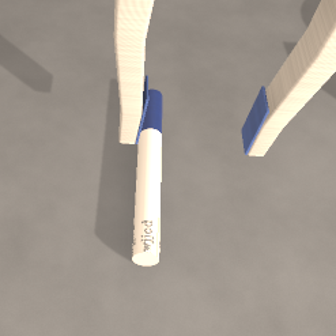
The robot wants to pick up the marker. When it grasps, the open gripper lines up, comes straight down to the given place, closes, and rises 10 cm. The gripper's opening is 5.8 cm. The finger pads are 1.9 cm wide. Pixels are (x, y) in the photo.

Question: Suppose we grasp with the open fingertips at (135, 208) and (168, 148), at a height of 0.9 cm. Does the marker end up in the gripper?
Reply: No
